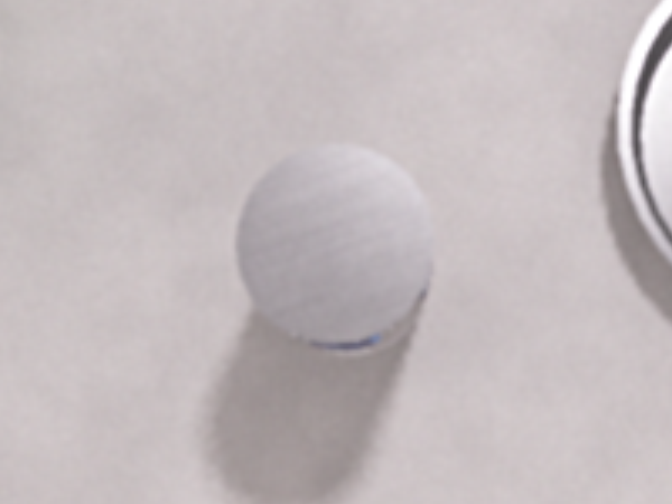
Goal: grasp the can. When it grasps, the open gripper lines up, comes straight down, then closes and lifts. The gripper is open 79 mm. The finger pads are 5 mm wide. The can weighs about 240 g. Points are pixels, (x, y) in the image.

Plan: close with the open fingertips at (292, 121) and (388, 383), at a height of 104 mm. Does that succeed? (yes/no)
yes
